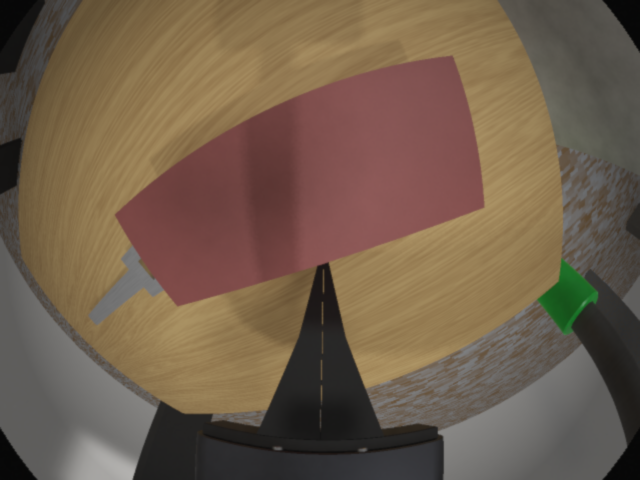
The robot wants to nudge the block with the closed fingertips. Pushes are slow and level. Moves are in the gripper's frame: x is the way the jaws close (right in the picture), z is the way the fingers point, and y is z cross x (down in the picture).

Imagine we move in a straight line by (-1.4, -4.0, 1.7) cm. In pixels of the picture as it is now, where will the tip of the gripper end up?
(296, 190)

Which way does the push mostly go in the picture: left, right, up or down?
up

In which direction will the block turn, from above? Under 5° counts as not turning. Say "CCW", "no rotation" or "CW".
no rotation
